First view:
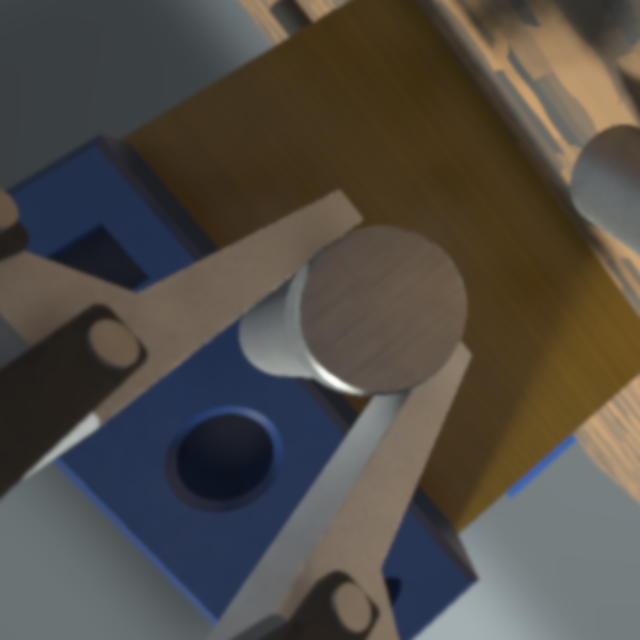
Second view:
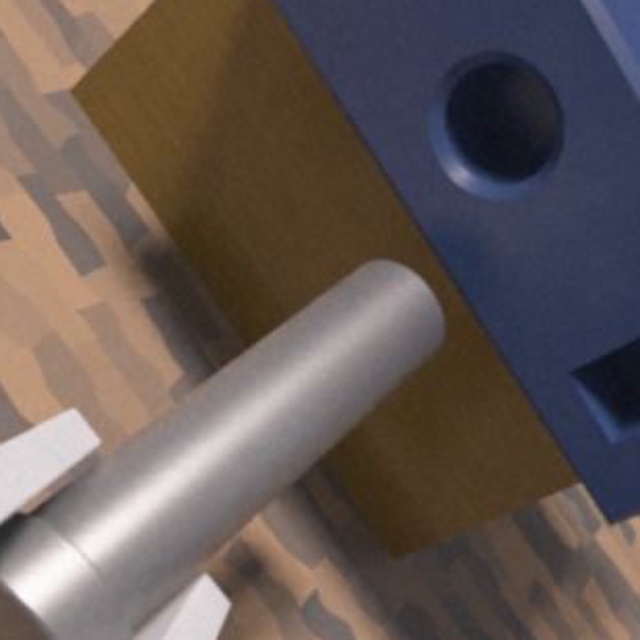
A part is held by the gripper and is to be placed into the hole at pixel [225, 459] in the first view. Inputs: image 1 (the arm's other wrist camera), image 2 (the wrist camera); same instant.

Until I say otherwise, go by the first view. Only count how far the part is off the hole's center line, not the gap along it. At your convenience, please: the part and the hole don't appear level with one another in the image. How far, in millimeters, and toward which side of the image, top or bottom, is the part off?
Toward the top, 30.0 mm

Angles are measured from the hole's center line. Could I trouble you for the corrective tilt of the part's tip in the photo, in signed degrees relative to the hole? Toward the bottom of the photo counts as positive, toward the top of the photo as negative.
-10°

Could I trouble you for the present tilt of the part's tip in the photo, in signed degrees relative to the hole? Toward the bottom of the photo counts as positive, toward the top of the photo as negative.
+10°

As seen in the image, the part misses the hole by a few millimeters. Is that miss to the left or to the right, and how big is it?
To the right, 13.2 mm

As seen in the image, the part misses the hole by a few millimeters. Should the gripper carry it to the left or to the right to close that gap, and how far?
To the left, 13.2 mm

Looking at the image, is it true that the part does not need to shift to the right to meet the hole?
Yes

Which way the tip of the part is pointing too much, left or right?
It points too much to the left.

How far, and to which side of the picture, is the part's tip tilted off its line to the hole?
9° to the left
